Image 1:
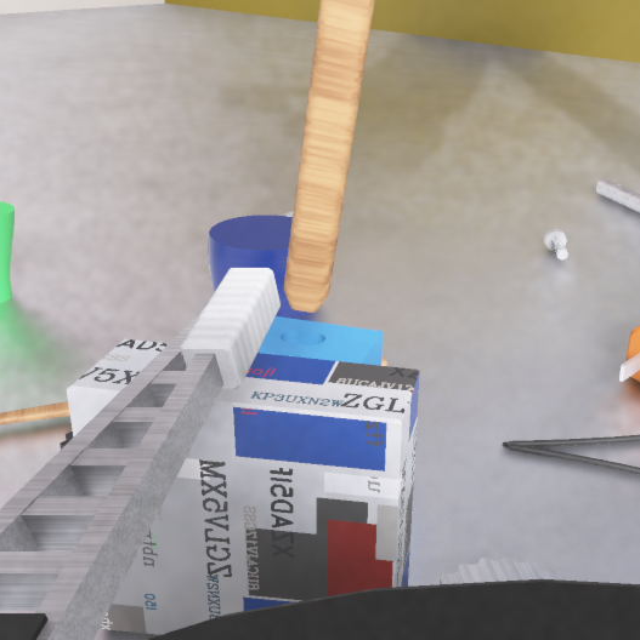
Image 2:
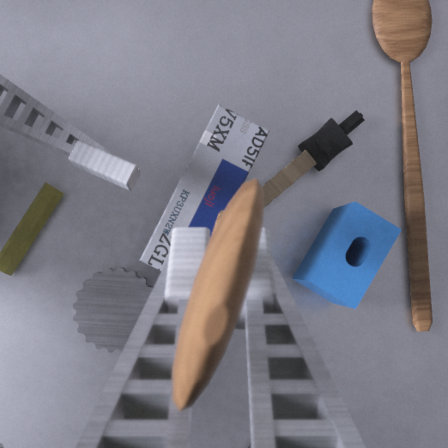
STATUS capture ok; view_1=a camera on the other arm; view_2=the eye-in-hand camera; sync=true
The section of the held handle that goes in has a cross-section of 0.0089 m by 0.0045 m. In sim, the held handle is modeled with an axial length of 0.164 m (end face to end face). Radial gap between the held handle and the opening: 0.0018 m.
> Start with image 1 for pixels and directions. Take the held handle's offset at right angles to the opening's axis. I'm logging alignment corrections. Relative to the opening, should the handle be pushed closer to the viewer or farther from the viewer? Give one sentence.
It should be pushed farther from the viewer.
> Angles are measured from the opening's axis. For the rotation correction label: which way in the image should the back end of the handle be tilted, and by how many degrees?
Left, 7.3°
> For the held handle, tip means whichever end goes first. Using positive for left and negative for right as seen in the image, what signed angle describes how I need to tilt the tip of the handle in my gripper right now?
-7.3°
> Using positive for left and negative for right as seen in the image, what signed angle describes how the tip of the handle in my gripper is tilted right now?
7.3°
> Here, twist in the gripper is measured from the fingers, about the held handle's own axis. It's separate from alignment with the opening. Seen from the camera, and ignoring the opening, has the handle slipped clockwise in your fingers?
Yes
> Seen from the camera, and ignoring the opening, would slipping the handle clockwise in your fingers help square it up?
No
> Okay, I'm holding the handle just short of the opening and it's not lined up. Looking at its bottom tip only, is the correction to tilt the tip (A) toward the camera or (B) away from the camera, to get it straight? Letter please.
A
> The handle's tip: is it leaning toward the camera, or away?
away
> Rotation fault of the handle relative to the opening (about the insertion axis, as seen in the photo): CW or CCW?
CCW
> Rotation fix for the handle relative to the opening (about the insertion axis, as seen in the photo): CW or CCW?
CW
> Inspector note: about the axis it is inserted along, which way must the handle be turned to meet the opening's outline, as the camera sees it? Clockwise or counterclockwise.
clockwise
